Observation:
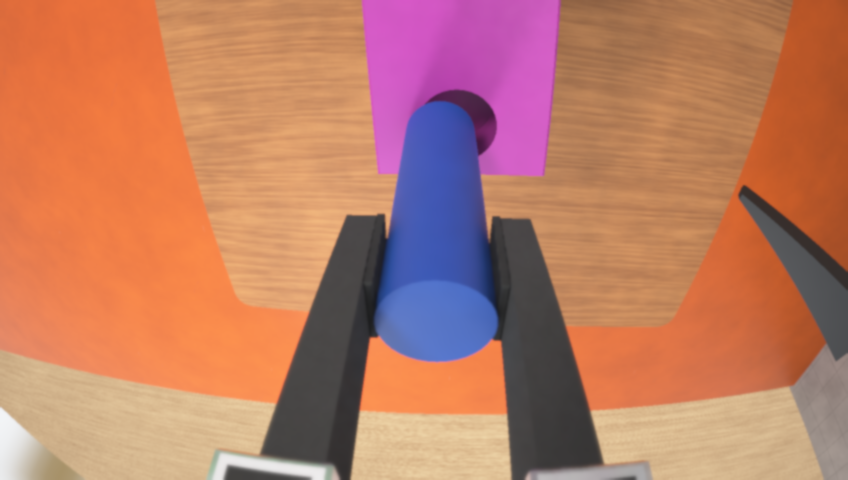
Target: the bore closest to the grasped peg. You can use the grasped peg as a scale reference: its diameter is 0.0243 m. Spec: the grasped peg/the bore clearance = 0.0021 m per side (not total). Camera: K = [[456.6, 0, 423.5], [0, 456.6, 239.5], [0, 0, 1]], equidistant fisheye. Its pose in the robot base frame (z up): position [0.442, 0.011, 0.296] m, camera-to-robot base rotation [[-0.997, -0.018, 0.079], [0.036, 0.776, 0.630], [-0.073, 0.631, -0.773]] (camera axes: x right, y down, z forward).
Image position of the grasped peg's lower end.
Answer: (440, 133)
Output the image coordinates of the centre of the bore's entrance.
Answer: (457, 126)
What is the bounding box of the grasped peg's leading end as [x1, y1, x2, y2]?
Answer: [406, 101, 474, 162]
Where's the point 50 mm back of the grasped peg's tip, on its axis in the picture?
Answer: (438, 213)
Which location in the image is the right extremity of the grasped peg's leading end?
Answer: (474, 135)
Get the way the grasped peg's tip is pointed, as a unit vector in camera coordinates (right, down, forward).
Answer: [0.04, -0.62, 0.79]
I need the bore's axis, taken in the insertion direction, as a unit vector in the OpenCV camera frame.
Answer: [0.07, -0.63, 0.77]
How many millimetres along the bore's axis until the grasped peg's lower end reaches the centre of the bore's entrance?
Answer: 1.7 mm
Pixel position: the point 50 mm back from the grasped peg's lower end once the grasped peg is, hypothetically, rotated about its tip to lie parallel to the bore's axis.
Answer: (432, 216)
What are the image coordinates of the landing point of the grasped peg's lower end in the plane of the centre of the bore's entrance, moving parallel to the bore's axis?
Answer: (440, 131)
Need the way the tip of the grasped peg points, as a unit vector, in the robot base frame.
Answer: [0.03, 0.02, -1.00]
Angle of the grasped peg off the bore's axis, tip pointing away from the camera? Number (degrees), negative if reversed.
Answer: 1.2
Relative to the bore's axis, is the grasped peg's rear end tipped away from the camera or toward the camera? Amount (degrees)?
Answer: Toward, 1.2°
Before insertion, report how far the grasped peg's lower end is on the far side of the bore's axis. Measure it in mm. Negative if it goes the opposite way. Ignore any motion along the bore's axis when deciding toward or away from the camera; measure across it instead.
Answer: 2.1
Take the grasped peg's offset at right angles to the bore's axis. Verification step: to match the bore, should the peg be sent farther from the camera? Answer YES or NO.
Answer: NO
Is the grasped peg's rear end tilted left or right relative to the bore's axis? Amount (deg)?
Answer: Right, 1.9°
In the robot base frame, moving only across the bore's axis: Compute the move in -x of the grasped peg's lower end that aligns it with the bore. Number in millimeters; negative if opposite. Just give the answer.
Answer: 5.9
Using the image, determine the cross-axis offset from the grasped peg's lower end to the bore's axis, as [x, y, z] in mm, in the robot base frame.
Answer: [-5.9, -1.7, 0.0]
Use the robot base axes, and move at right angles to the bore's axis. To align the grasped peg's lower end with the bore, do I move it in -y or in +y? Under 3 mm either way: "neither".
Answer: neither
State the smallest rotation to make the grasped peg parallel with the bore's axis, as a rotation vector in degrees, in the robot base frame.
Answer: [-1, 2, 0]
